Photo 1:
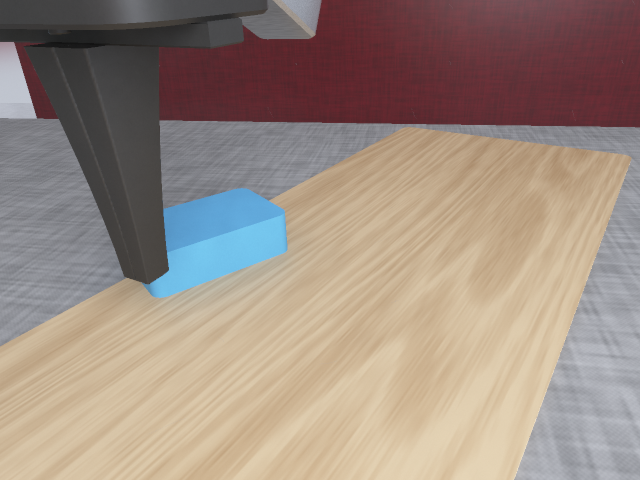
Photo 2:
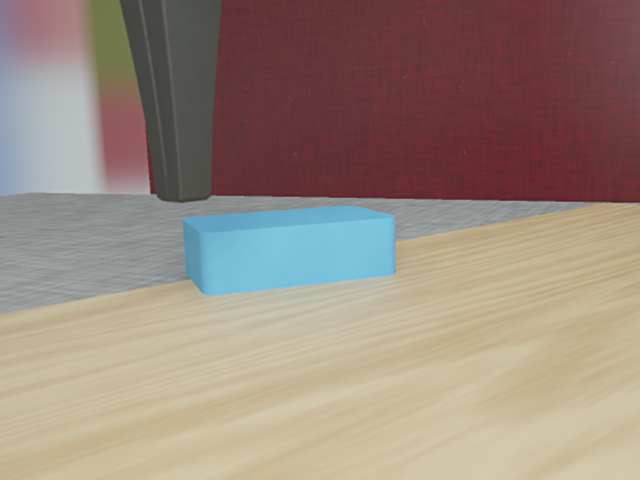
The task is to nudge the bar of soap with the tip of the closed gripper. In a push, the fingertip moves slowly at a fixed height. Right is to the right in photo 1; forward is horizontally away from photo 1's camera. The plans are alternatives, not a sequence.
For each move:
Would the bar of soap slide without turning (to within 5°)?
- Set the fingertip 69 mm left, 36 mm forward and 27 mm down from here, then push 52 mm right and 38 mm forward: Yes
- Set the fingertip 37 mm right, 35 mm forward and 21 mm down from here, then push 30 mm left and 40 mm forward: Yes
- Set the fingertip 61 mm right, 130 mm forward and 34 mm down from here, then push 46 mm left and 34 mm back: Yes
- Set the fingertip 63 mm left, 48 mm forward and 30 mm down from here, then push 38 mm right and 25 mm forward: Yes
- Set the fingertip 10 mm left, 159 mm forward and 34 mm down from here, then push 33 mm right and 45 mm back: No
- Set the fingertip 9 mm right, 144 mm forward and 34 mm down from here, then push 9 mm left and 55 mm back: No
